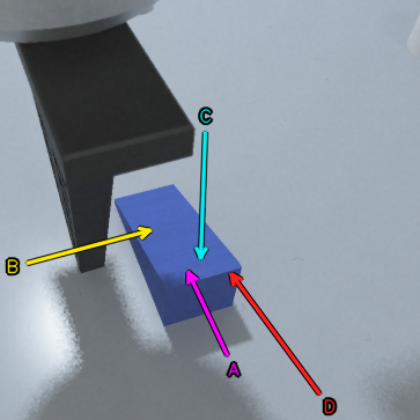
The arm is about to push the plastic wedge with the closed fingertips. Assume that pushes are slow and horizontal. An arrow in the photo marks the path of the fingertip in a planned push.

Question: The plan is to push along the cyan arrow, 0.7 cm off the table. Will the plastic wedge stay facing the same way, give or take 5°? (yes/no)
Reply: yes
